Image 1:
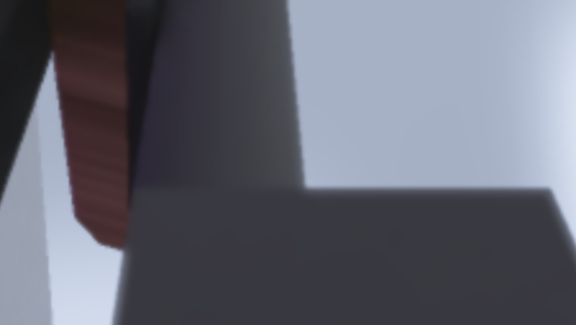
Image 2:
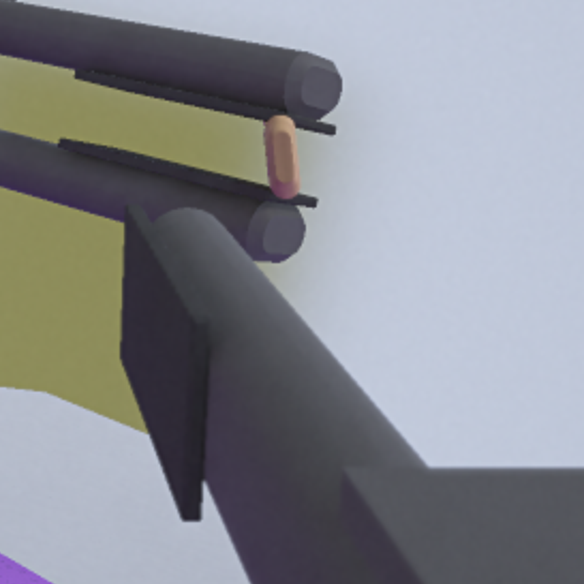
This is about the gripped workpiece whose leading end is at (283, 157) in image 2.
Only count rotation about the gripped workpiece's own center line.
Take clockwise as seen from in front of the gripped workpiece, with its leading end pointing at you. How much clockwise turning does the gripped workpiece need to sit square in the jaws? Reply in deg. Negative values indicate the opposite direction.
20
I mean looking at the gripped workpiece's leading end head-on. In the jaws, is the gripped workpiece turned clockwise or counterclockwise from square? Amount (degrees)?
counterclockwise, 20°
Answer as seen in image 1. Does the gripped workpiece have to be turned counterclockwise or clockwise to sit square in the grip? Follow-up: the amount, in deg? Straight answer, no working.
counterclockwise, 20°
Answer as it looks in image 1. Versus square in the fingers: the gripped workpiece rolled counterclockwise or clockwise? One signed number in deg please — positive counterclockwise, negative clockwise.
-20
